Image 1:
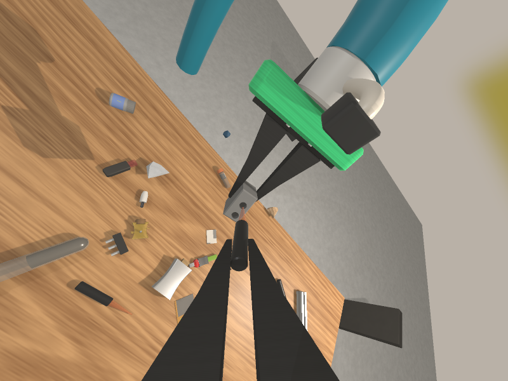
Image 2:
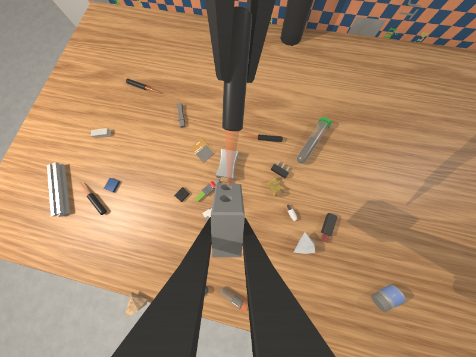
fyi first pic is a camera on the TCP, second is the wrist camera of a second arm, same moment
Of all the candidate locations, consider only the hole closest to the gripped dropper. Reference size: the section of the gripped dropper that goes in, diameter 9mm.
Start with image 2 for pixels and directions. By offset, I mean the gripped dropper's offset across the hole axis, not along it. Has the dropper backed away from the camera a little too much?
No
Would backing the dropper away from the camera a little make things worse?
No
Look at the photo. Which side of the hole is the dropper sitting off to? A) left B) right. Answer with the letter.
B
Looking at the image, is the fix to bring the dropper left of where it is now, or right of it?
The fix is to bring it left.
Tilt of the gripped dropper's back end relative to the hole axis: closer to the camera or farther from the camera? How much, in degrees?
0°
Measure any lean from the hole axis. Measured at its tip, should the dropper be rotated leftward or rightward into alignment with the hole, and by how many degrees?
Rightward, 2°
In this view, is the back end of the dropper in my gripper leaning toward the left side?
No
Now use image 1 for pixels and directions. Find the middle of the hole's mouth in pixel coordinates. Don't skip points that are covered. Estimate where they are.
(243, 205)
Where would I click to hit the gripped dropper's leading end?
(242, 207)
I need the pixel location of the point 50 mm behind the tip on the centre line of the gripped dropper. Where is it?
(241, 230)
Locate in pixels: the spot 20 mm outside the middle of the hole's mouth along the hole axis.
(242, 213)
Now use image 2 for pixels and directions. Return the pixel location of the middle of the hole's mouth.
(225, 198)
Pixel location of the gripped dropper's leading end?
(229, 186)
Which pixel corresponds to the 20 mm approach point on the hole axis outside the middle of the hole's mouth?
(226, 175)
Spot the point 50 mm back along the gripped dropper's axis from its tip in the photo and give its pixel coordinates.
(233, 113)
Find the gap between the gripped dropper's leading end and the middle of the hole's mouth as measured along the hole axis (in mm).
12.7 mm
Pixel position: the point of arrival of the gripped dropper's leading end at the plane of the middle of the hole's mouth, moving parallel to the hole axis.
(228, 200)
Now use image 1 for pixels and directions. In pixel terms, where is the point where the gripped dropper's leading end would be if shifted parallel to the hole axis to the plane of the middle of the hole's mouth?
(242, 203)
